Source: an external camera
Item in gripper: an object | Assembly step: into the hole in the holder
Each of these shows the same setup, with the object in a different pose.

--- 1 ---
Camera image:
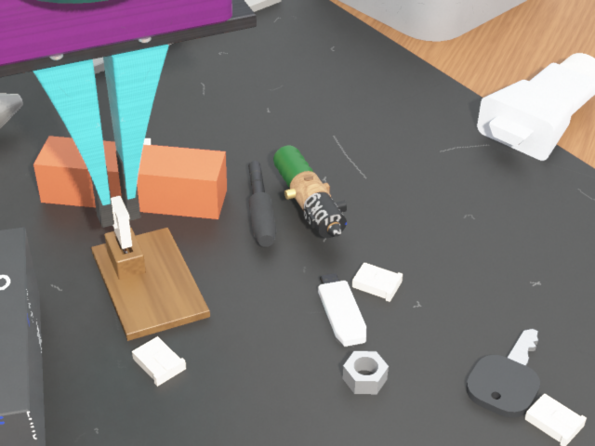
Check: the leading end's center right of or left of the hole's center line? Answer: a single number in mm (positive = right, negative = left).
0.0
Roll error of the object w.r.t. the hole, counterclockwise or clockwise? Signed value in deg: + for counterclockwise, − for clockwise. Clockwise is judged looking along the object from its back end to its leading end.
0
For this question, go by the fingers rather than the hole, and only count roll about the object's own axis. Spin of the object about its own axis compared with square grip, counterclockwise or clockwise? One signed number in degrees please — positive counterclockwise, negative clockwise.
0
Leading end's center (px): (123, 239)
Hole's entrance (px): (123, 243)
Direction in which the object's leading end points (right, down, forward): [-0.02, 0.76, 0.65]

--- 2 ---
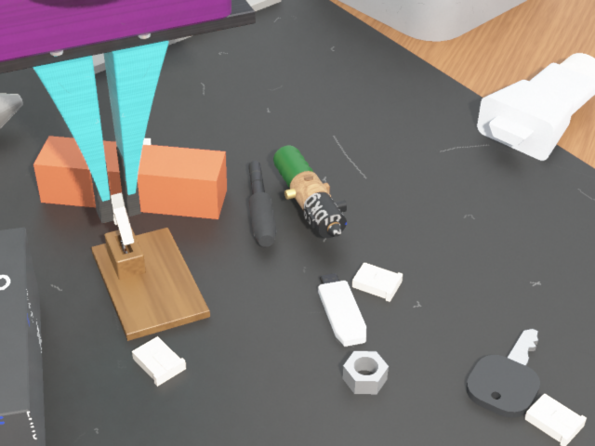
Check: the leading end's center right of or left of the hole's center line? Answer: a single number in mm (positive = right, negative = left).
2.1
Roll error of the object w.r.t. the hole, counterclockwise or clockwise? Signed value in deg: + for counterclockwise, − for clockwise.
-9
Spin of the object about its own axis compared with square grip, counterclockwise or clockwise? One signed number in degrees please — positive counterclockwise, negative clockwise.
-9
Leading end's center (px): (127, 237)
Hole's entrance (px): (123, 243)
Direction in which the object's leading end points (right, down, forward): [0.16, 0.86, 0.49]
